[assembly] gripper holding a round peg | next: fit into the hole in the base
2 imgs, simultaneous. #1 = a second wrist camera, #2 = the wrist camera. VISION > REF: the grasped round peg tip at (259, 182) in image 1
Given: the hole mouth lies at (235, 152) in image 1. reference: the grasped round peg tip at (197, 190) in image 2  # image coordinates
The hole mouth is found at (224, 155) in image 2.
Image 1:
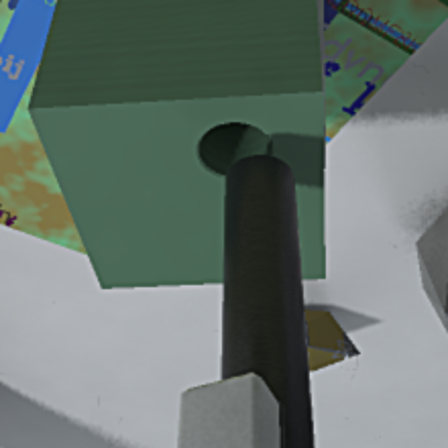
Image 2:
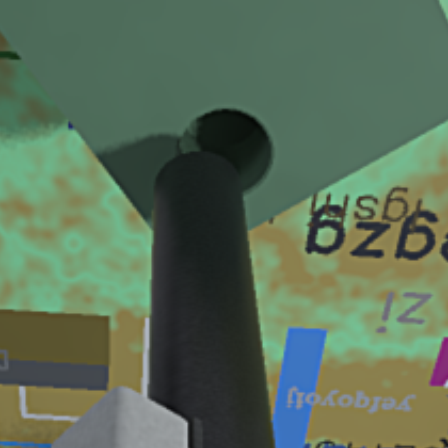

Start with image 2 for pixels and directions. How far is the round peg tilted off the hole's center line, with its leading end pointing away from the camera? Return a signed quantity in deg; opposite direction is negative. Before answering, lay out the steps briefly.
Leading end at (197, 190)
50 mm back along its center line: (208, 404)
If it were straight, that would be at (196, 375)
The difference has a component of 31.4 px away from the camera
At about 6.41 px/mm, that's 31.4 / 6.41 = 4.9 mm
Its back end leans asin(4.9 / 50) = 6° that way, so its leading end points toward the camera
=> -6

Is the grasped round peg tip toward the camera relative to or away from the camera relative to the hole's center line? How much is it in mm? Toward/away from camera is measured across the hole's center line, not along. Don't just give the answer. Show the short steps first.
Image 2: leading end at (197, 190), hole at (224, 155)
Image 1: leading end at (259, 182), hole at (235, 152)
Let g be the gap along the axis, d the offset away from image 2's camera, and s the offset to the right in image 2
s ≈ -4.8 mm
In image 2 it looks 5.6 mm out along the axis: 0.39 g + 0.92 d + 0.04 s = 5.6
In image 1 it looks 6.2 mm out along the axis: 0.69 g - 0.66 d - 0.29 s = 6.2
Solving: g = 9.2 mm, d = 2.4 mm
=> Away, 2.4 mm

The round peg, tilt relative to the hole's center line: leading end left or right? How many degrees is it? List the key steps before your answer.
Leading end at (197, 190)
50 mm back along its center line: (208, 404)
If it were straight, that would be at (196, 375)
The difference has a component of 11.0 px right
At about 8.29 px/mm, that's 11.0 / 8.29 = 1.3 mm
Its back end leans asin(1.3 / 50) = 1° that way, so its leading end points left
=> Left, 1 degree
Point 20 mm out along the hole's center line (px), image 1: (233, 220)
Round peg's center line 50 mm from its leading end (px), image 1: (265, 374)
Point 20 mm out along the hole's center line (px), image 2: (227, 206)
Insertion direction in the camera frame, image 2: [0.03, -0.57, 0.82]
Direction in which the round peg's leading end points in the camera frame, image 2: [0.00, -0.65, 0.76]
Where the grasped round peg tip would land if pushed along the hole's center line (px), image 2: (198, 168)
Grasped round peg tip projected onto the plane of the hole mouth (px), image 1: (260, 152)
